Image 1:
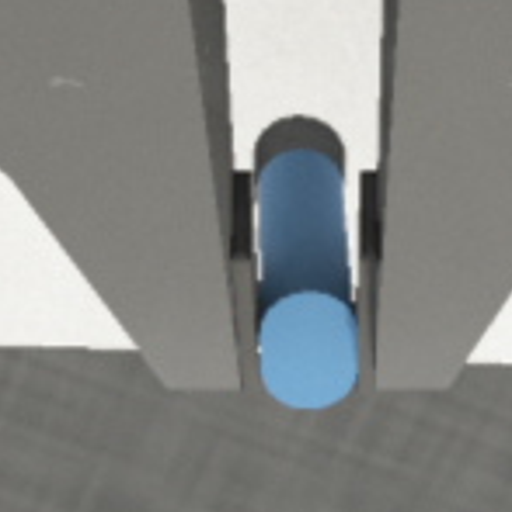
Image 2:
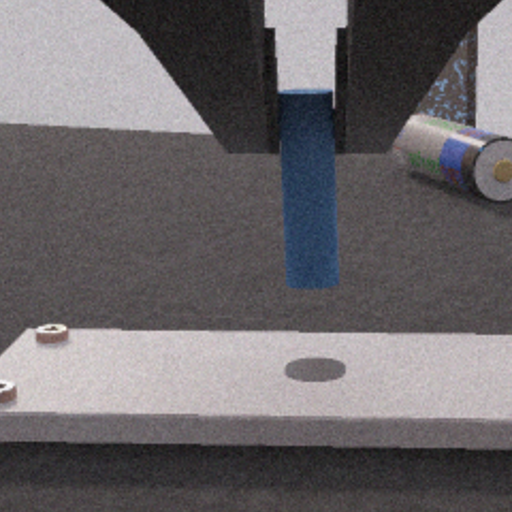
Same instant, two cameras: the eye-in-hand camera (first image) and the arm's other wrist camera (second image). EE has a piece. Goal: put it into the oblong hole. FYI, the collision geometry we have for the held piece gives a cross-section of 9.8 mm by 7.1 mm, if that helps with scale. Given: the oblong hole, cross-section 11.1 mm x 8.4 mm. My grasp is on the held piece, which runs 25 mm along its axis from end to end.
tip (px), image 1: [300, 203]
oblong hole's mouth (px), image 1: [298, 172]
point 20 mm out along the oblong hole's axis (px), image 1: [295, 274]
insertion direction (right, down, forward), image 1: [0.00, -0.54, 0.84]
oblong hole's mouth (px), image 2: [315, 369]
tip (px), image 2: [312, 280]
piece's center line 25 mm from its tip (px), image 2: [305, 93]
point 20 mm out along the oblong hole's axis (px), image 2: [315, 227]
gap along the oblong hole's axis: 13.3 mm
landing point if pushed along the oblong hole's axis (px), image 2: [312, 376]
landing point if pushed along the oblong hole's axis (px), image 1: [302, 139]

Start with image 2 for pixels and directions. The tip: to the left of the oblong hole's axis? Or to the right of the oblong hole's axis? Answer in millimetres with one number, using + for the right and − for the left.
-0.3

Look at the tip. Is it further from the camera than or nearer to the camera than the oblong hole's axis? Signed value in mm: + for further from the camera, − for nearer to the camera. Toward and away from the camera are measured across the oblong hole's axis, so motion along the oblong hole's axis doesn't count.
-3.2

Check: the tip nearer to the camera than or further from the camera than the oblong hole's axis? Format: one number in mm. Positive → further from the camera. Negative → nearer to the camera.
-3.2

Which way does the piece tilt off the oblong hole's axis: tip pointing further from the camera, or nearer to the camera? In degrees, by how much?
0°

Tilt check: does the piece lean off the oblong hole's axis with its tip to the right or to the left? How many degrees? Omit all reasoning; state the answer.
right, 2°

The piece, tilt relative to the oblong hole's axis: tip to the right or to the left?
right

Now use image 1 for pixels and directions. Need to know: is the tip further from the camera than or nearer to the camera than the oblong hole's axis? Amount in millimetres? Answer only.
nearer, 3.2 mm
